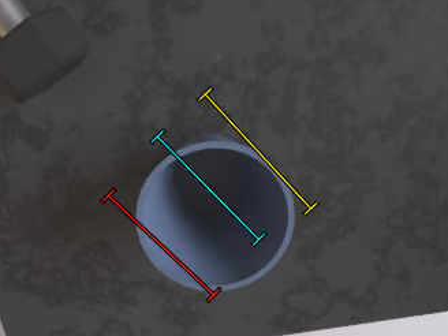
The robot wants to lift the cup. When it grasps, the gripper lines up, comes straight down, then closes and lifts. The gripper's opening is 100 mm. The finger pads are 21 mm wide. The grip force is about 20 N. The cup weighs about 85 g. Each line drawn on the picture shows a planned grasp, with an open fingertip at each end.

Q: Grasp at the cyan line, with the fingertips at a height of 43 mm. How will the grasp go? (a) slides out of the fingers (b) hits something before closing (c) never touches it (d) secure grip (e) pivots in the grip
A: d
